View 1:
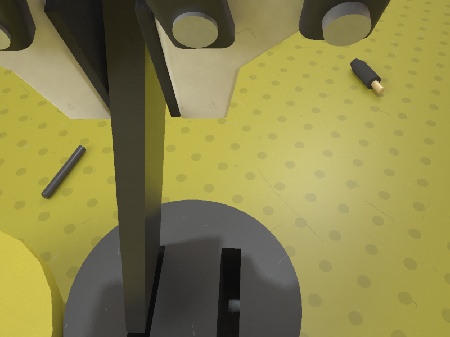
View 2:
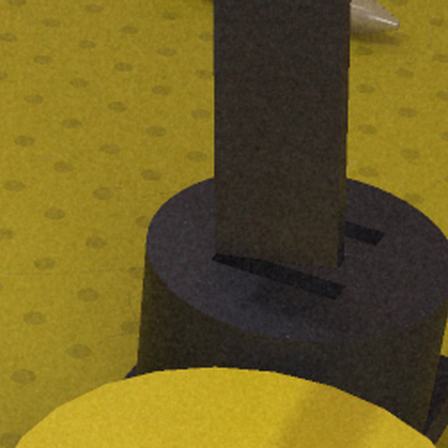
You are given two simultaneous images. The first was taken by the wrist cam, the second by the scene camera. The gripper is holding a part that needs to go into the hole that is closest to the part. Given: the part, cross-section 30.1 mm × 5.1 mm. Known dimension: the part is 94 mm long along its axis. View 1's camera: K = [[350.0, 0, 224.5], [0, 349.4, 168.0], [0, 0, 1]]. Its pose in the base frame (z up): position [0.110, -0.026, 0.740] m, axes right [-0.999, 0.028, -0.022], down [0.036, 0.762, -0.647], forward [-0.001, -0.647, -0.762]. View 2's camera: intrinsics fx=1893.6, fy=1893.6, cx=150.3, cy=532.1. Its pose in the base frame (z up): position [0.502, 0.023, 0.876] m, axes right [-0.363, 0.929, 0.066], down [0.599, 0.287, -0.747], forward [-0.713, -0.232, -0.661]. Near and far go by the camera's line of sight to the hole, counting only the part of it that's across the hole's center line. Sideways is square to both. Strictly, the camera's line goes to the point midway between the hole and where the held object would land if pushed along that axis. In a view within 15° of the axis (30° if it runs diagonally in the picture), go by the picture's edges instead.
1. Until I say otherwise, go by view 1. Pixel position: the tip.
(144, 284)

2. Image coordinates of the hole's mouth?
(147, 290)

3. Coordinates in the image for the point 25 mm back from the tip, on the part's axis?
(144, 234)

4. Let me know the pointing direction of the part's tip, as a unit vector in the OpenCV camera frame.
[-0.15, 0.76, 0.64]

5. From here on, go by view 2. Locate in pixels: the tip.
(279, 258)

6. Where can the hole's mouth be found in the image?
(277, 272)

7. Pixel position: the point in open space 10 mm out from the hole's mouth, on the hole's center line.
(282, 236)

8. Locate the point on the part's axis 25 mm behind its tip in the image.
(280, 154)

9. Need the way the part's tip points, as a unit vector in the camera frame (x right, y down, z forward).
[0.02, 0.88, 0.48]

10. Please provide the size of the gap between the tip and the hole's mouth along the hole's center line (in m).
0.004 m

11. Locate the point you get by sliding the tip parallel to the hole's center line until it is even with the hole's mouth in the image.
(277, 272)

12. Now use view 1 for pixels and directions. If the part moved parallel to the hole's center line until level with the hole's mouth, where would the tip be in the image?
(147, 289)

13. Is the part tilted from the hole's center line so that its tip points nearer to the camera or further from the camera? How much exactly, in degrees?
nearer, 2.9 degrees

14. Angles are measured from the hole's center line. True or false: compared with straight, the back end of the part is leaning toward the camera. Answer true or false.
false

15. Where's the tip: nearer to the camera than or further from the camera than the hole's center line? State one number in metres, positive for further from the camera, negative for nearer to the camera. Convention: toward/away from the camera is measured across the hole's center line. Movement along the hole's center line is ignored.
0.000

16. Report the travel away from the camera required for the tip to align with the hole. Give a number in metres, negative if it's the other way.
0.000

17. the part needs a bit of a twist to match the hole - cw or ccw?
cw

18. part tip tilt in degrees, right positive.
-13.4

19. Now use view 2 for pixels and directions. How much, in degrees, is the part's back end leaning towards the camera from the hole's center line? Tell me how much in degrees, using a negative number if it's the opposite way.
-12.0

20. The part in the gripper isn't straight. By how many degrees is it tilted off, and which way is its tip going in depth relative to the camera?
12.0°, tip toward the camera
